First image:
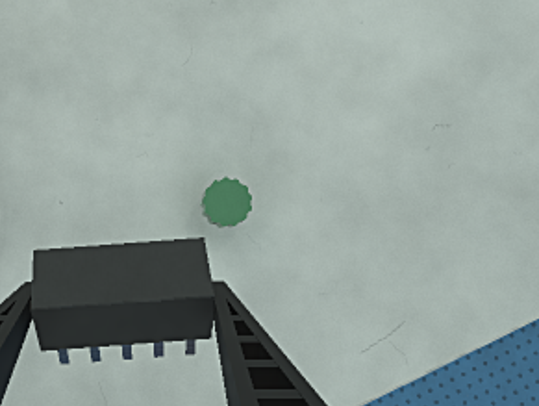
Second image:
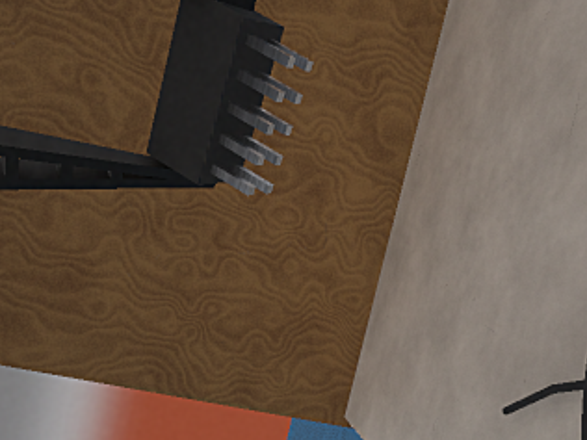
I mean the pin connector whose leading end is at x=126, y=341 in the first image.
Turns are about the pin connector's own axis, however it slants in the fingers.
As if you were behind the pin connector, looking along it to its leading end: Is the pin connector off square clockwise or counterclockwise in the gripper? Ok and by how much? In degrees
counterclockwise, 4.8°
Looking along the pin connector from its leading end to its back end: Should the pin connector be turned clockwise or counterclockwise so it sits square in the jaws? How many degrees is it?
counterclockwise, 4.8°
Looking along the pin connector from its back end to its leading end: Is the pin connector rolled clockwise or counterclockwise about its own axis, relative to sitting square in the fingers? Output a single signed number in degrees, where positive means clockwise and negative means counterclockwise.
-4.8
